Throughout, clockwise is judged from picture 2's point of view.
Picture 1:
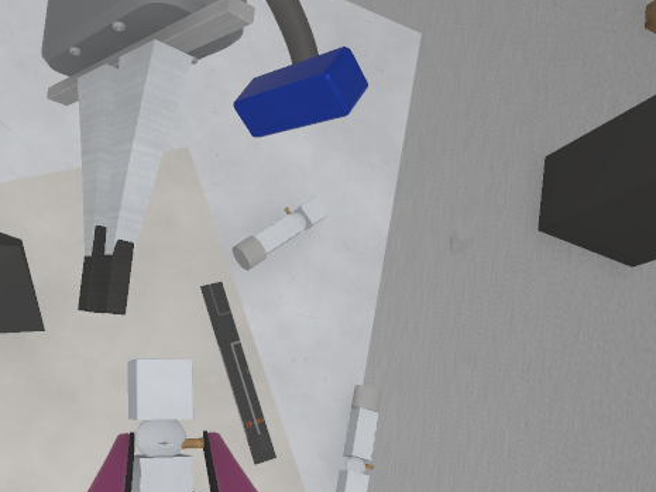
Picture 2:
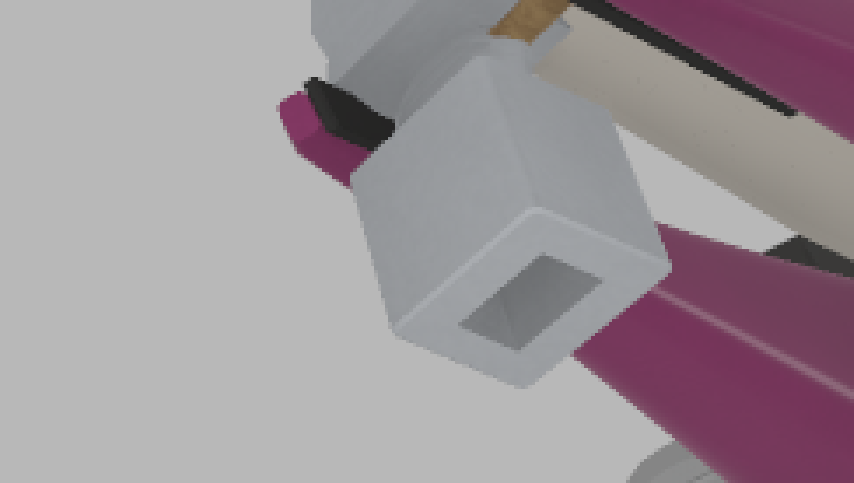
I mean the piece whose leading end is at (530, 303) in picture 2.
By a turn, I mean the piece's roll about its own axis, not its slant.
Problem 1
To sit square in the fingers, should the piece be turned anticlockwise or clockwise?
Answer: clockwise
